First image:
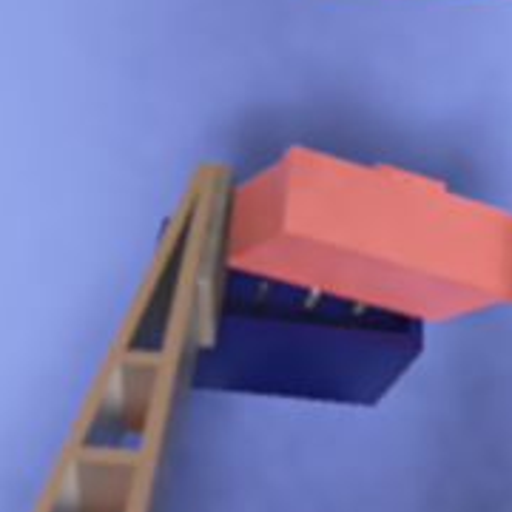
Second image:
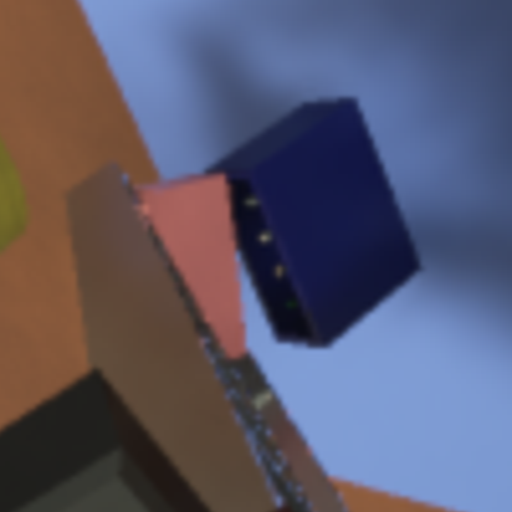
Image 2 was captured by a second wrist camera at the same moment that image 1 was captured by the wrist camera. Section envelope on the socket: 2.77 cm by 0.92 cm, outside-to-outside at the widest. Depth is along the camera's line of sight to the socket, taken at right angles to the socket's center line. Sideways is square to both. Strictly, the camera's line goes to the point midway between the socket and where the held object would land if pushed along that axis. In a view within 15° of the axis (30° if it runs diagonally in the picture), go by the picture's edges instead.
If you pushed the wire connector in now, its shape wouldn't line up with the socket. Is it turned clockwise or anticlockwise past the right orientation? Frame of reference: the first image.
It's turned clockwise past it.
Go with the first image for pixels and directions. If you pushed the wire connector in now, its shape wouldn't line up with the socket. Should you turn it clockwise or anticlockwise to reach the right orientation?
Turn it anticlockwise.
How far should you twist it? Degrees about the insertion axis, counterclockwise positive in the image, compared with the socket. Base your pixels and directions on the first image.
+2
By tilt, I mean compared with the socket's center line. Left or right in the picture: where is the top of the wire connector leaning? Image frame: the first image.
Right
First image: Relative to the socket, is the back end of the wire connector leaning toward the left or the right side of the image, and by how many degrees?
Toward the right side, 18 degrees
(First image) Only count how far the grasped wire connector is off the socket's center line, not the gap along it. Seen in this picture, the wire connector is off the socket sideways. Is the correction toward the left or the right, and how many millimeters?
Toward the left, 3 mm
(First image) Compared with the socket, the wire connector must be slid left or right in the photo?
Left
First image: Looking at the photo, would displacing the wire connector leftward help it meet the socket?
Yes
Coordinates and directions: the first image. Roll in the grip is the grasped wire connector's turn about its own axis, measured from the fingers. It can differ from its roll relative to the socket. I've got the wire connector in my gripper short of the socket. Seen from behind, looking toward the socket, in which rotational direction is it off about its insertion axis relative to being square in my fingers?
Clockwise
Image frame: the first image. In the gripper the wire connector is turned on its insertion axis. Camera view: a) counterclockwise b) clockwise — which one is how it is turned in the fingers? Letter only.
b
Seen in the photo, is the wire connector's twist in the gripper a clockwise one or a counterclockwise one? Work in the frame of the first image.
It's a clockwise twist.
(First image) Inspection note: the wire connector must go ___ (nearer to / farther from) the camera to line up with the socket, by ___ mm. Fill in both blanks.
Nearer to, 2 mm
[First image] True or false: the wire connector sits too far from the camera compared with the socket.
True
